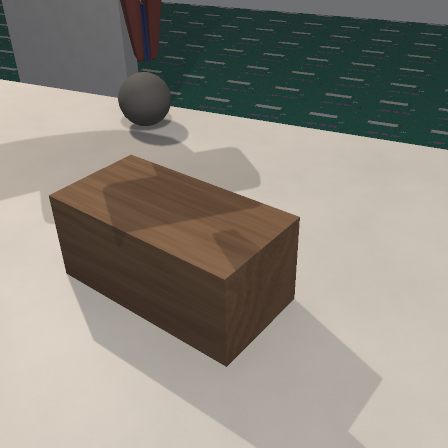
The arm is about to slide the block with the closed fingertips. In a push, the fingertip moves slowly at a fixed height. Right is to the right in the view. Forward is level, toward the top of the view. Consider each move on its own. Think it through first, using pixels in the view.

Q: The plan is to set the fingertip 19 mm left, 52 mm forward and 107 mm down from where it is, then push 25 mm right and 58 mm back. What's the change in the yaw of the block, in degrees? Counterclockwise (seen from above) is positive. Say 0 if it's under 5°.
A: Center of mass: [172, 247]
Path: [142, 194] to [172, 243]
Looking along the push, its line passes 9 mm left of the center of mass.
The fingertip meets that side 61° from head-on, so it slides along it, and the force ends up right of the center of mass.
That turns it counterclockwise.
Answer: 15

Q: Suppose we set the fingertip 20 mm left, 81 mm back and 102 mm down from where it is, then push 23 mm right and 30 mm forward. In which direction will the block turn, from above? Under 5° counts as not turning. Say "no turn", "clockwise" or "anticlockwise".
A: Center of mass: [172, 247]
Path: [104, 328] to [160, 286]
Looking along the push, its line passes 2 mm right of the center of mass.
That leaves almost no lever to turn it.
Answer: no turn
